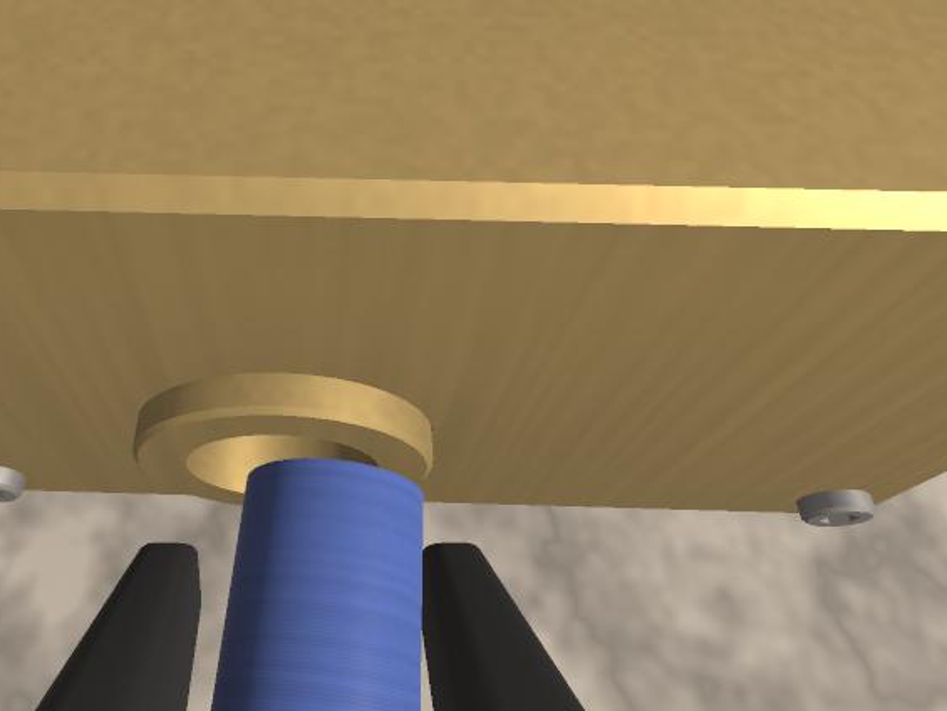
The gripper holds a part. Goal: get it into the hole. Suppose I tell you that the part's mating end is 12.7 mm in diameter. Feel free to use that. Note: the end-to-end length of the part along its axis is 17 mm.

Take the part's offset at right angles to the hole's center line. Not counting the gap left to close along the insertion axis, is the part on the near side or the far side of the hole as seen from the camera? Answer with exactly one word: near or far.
far

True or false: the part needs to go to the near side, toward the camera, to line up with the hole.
True

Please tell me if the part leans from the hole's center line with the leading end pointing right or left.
right

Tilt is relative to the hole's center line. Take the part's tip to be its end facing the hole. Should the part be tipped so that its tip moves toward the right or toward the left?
Its tip should move toward the left.

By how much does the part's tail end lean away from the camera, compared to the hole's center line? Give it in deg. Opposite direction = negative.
-1
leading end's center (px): (334, 490)
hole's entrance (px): (282, 469)
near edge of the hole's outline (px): (280, 435)
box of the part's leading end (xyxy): [247, 458, 423, 518]
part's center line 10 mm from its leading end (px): (320, 650)

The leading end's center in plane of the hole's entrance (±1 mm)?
yes
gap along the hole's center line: 1 mm
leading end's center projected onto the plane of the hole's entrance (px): (334, 481)
